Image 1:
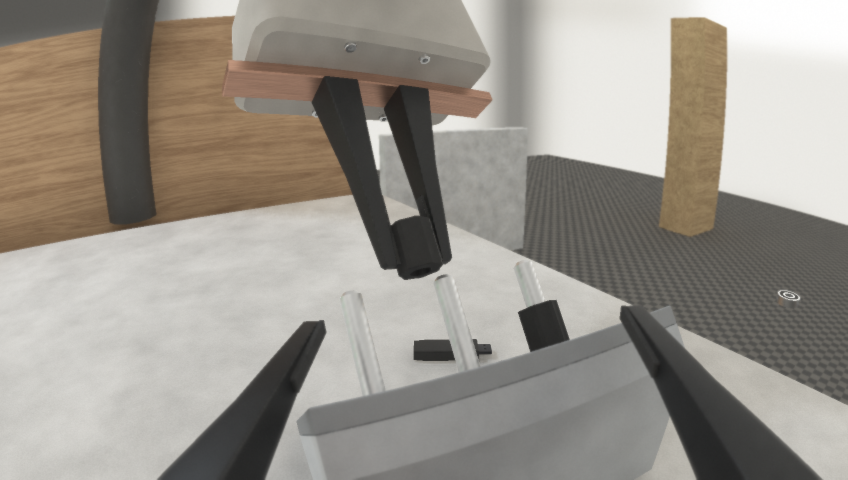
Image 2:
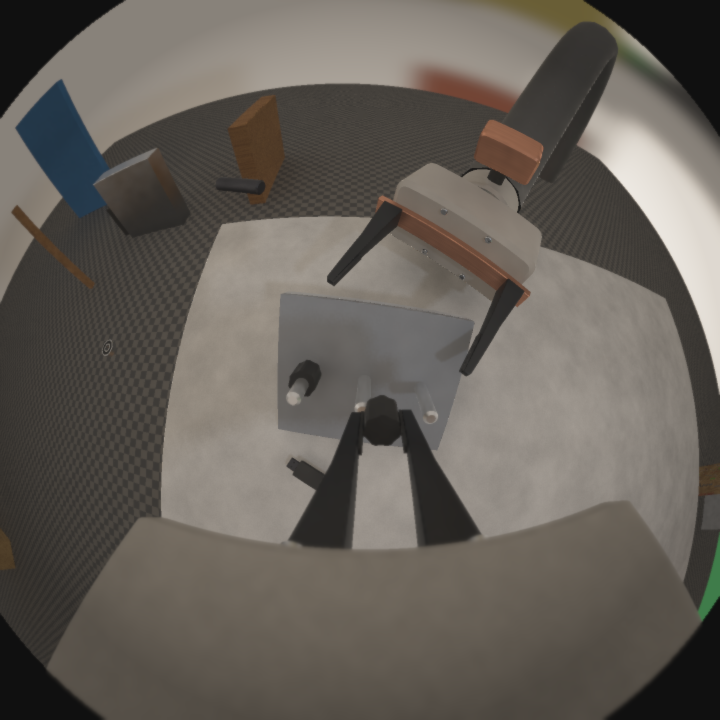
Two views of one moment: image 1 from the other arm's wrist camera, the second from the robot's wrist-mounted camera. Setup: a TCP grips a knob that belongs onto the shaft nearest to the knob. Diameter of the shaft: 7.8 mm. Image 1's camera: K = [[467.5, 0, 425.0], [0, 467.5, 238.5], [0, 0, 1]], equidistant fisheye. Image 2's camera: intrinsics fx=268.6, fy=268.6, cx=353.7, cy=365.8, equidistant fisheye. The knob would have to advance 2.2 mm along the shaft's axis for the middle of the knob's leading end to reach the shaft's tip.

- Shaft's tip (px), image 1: (442, 276)
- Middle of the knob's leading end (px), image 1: (421, 271)
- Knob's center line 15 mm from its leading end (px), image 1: (410, 233)
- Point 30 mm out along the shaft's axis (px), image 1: (421, 204)
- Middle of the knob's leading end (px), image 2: (381, 409)
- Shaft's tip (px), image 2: (362, 410)
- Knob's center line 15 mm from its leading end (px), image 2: (382, 427)
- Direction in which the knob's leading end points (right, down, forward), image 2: [0.07, -0.36, 0.93]
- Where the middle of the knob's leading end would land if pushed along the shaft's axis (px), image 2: (381, 407)
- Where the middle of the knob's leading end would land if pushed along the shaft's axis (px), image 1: (422, 277)
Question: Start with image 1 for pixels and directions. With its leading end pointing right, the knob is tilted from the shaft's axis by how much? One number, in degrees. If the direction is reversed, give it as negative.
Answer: 0
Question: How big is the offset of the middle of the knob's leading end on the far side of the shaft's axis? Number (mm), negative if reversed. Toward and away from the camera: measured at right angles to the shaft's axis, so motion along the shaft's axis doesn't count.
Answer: -6.4
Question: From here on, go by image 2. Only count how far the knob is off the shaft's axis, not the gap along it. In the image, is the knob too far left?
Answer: No
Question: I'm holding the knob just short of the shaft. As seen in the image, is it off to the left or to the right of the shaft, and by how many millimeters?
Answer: To the right, 9.2 mm
